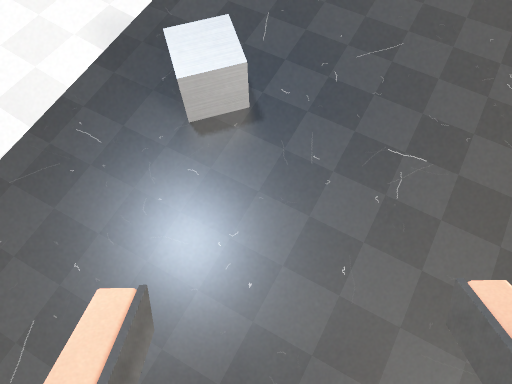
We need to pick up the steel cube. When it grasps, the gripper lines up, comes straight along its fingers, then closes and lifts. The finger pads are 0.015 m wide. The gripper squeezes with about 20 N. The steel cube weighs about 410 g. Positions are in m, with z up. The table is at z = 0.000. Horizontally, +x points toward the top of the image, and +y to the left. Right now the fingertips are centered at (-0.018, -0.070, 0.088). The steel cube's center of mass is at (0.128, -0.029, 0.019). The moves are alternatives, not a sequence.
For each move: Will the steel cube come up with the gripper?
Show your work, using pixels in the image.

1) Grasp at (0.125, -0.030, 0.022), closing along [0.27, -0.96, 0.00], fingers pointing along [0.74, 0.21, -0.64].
Open fingertips: (140, 85) and (275, 55)
Their height above the table: 0.022 m
Way in: clear.
The fingers overlap it by 0.022 m from their tips.
Width at the pads: 0.037 m
Once gripped, the pads press on it head-on.
Weight: about 410 g
Center of mass: (208, 69)
The pads can hold that.
Answer: Yes.

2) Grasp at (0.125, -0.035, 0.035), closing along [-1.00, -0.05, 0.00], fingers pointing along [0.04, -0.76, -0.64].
Open fingertips: (213, 2) and (215, 111)
Their height above the table: 0.035 m
Way in: clear.
The fingers overlap it by 0.013 m from their tips.
Width at the pads: 0.041 m
Once gripped, the pads press on it about 15° from head-on.
Weight: about 410 g
Center of mass: (208, 69)
The pads can hold that.
Answer: Yes.

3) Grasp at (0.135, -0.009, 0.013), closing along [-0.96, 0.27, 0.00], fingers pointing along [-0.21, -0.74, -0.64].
Open fingertips: (150, 120) and (196, 23)
Their height above the table: 0.013 m
Way in: clear.
The fingers overlap it by 0.011 m from their tips.
They meet a corner or a slope.
That's too steep for friction to hold.
Answer: No.

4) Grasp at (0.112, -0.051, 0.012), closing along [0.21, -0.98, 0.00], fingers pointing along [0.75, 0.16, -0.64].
Open fingertips: (178, 110) and (312, 86)
Their height above the table: 0.012 m
Way in: clear.
The fingers overlap it by 0.006 m from their tips.
They only catch its edge, so the first finger pushes it aside.
Answer: No.

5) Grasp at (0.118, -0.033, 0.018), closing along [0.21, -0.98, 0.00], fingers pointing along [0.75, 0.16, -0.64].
Open fingertips: (145, 95) and (281, 71)
Their height above the table: 0.018 m
Way in: clear.
The fingers overlap it by 0.018 m from their tips.
Width at the pads: 0.038 m
Once gripped, the pads press on it head-on.
Weight: about 410 g
Center of mass: (208, 69)
The pads can hold that.
Answer: Yes.

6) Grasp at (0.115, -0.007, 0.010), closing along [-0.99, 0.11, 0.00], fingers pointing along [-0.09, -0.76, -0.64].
Open fingertips: (156, 155) and (184, 48)
Their height above the table: 0.010 m
Way in: clear.
The fingers overlap it by 0.011 m from their tips.
They meet a corner or a slope.
That's too steep for friction to hold.
Answer: No.

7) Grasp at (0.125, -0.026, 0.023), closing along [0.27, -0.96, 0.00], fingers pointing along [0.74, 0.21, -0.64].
Open fingertips: (133, 84) and (268, 53)
Their height above the table: 0.023 m
Way in: clear.
The fingers overlap it by 0.022 m from their tips.
Width at the pads: 0.037 m
Once gripped, the pads press on it head-on.
Weight: about 410 g
Center of mass: (208, 69)
The pads can hold that.
Answer: Yes.

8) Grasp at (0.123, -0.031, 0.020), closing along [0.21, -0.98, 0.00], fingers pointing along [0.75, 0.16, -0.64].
Open fingertips: (141, 87) and (277, 63)
Their height above the table: 0.020 m
Way in: clear.
The fingers overlap it by 0.022 m from their tips.
Width at the pads: 0.038 m
Once gripped, the pads press on it head-on.
Weight: about 410 g
Center of mass: (208, 69)
The pads can hold that.
Answer: Yes.
